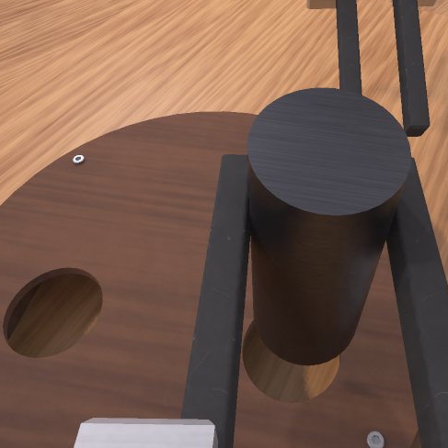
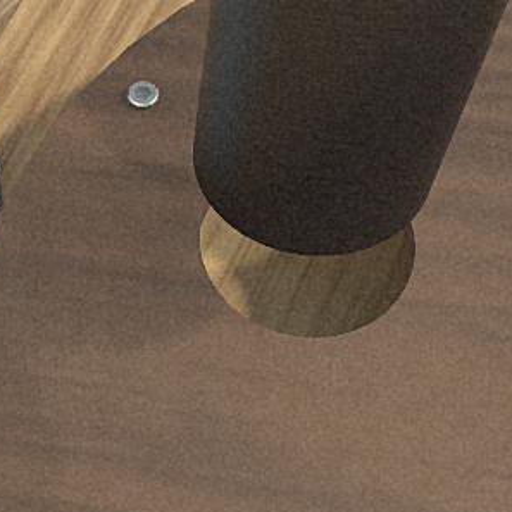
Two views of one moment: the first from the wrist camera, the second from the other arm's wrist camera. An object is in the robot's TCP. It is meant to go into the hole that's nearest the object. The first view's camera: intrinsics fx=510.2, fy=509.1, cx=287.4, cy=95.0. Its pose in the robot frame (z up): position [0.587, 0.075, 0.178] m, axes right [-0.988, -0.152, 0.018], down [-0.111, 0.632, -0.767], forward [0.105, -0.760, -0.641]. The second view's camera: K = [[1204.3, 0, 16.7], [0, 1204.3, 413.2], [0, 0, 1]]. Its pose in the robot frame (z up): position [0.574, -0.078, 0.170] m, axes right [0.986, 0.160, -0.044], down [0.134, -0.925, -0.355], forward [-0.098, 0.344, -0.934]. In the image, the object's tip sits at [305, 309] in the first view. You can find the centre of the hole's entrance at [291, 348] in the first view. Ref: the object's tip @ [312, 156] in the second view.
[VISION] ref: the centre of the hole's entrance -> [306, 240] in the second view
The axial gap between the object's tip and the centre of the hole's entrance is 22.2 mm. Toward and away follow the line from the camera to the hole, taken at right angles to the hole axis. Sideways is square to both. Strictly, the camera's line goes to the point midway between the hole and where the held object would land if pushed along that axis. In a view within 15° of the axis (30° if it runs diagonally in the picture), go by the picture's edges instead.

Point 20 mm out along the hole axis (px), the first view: [293, 315]
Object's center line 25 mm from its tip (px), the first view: [311, 265]
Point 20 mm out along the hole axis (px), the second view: [336, 160]
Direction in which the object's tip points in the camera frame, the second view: [0.06, 0.44, 0.90]
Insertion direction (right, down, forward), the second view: [0.04, 0.35, 0.93]
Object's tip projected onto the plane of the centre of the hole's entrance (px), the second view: [282, 246]
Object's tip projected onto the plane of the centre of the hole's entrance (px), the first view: [302, 346]
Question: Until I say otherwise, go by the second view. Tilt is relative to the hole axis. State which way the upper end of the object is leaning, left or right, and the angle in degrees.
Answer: Left, 3 degrees
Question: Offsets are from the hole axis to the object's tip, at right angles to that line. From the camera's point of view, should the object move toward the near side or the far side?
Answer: Toward the far side.
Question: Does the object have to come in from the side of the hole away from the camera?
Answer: No
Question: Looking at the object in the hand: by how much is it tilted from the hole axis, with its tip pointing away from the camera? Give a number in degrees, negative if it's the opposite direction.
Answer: -4
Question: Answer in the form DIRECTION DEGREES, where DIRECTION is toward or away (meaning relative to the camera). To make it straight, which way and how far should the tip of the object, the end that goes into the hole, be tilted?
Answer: away 4
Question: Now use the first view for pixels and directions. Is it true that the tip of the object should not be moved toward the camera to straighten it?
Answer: No
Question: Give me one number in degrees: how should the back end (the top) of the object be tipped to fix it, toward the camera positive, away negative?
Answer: -5°
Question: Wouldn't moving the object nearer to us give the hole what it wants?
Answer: Yes
